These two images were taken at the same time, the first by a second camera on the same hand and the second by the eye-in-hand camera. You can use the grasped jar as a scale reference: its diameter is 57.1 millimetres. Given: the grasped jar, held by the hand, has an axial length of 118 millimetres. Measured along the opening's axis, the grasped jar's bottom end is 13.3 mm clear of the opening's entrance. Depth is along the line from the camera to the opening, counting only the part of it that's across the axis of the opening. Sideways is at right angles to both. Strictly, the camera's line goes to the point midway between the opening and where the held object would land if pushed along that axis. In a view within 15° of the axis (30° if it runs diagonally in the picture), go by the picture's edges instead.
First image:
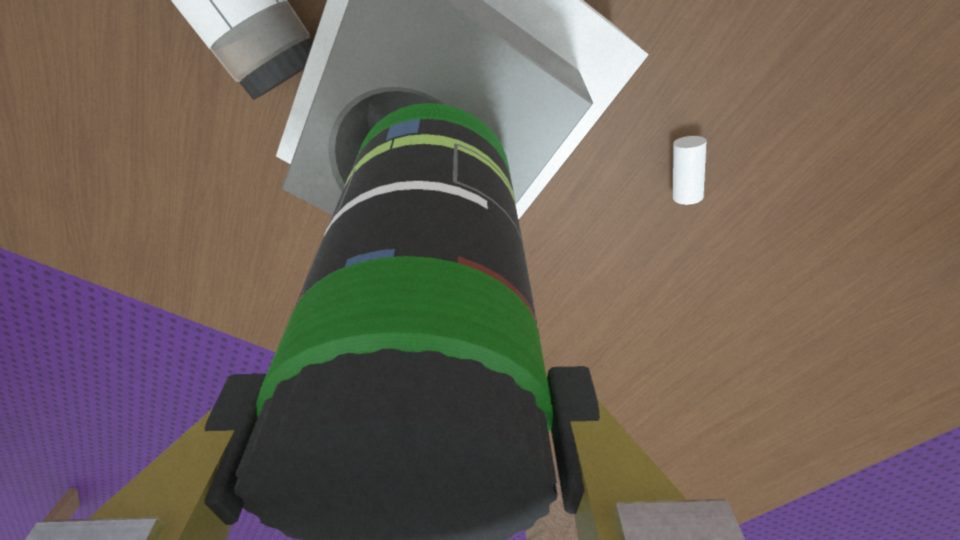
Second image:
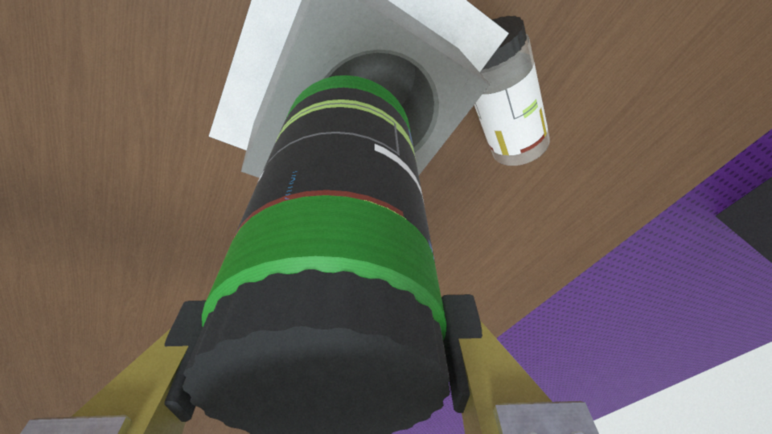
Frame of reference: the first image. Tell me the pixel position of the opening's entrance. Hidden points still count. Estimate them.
(404,166)
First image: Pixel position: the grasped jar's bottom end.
(434,176)
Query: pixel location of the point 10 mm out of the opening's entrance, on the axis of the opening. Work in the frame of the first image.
(398,177)
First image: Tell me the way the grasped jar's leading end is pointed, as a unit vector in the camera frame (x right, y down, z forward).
[-0.03, -0.64, 0.77]
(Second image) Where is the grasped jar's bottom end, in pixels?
(349,136)
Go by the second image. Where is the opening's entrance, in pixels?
(377,116)
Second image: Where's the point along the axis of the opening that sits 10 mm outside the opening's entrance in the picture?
(380,126)
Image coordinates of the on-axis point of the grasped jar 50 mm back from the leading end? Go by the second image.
(342,201)
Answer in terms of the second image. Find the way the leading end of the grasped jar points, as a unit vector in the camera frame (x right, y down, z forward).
[-0.03, -0.64, 0.77]
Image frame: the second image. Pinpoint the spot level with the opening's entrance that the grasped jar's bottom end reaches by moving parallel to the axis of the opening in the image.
(347,122)
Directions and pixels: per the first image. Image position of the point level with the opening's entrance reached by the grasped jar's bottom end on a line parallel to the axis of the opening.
(440,162)
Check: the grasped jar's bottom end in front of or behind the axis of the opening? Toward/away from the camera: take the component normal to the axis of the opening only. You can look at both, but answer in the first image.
In front
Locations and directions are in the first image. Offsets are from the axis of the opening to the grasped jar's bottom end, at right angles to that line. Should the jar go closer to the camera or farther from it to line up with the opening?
Farther
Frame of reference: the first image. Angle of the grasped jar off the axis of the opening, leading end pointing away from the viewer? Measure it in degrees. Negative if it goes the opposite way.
0
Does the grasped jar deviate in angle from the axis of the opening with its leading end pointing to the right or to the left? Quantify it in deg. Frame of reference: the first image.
Left, 7 degrees
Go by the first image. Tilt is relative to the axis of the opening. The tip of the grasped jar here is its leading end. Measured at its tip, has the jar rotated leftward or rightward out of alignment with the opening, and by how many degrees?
Leftward, 7°
